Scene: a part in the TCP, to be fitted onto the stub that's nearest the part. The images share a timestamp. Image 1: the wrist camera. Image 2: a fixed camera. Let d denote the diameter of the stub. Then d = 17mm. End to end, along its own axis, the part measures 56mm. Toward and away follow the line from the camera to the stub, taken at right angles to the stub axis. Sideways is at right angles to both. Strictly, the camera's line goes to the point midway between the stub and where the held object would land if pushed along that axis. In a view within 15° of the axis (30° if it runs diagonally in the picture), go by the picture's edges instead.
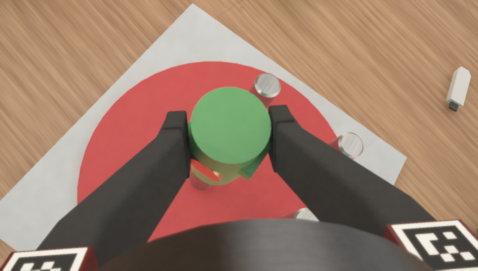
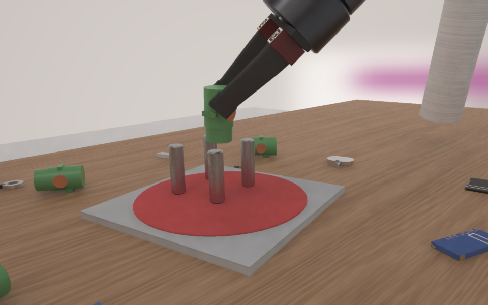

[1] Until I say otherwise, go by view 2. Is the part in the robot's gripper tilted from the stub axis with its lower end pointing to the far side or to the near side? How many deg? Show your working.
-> If it were straight, the part would be seen about 78° from end-on
It's seen about 74° from end-on
Its top leans 78 - 74 = 4° to the near side, so its lower end points to the far side
Answer: 4° to the far side
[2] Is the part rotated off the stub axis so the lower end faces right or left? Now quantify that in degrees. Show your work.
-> Lower end at (219, 139)
50 mm back along its center line: (218, 93)
If it were straight, that would be at (217, 92)
The difference has a component of 1.6 px right
At about 0.97 px/mm, that's 1.6 / 0.97 = 1.6 mm
Its top leans asin(1.6 / 50) = 2° that way, so its lower end points left
Answer: 2° left
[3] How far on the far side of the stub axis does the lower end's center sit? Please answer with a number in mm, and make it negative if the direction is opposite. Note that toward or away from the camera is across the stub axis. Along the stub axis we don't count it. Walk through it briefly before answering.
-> View 2: lower end at (219, 139), stub at (215, 150)
View 1: lower end at (217, 158), stub at (215, 156)
Let g be the gap along the axis, d the offset away from view 2's camera, and s the offset to the right in view 2
s ≈ 4.5 mm
In view 2 it looks 11.2 mm out along the axis: 0.97 g + 0.24 d = 11.2
In view 1 it looks 1.4 mm across the axis (right is positive): 0.84 d + 0.54 s = 1.4
Solving: g = 11.8 mm, d = -1.2 mm
Answer: -1.2
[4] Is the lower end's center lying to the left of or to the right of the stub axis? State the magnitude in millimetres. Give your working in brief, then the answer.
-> Lower end at (219, 139), stub at (215, 150)
Gap along the axis ≈ 11.9 mm
Pushed straight on, it lands at (219, 150)
Its miss has a component of 4.2 px right
Scale that way ≈ 0.93 px/mm
Offset = 4.2 / 0.93 = 4.5 mm
Answer: 4.5 mm right
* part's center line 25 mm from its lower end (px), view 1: (222, 145)
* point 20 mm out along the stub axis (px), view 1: (221, 145)
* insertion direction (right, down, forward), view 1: [-0.22, 0.32, 0.92]
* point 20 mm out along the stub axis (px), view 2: (214, 132)
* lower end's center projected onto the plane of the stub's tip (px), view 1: (213, 164)
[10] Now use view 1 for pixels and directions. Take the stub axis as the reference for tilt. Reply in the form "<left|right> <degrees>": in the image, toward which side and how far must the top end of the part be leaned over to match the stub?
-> right 2
